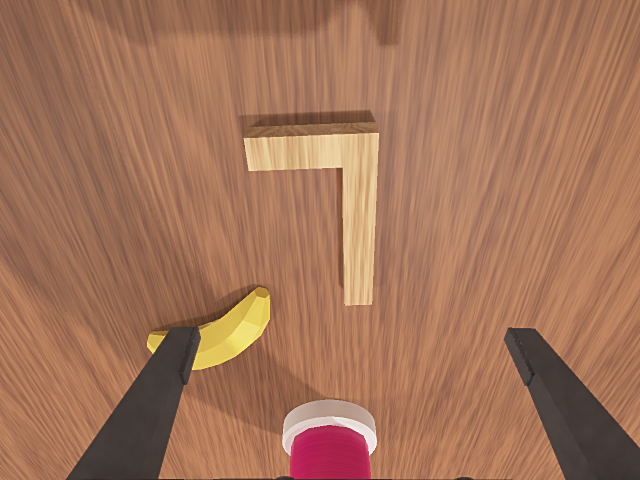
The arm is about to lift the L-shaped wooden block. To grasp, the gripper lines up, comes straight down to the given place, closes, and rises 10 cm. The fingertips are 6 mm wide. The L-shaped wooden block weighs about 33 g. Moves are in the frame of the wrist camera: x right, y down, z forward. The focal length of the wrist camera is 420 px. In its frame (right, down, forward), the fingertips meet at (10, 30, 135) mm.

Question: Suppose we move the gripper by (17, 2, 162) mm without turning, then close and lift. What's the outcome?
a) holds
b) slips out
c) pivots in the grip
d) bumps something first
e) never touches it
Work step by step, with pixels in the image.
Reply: Open fingertips: (289, 284) and (427, 284)
Their height above the table: 6 mm
Way in: clear.
The fingers overlap it by 11 mm from their tips.
Width at the pads: 18 mm
Once gripped, the pads press on it head-on.
Weight: about 33 g
Center of mass: (341, 203), 69 mm horizontally from the middle of where it's gripped
The pads can hold that.
Answer: a
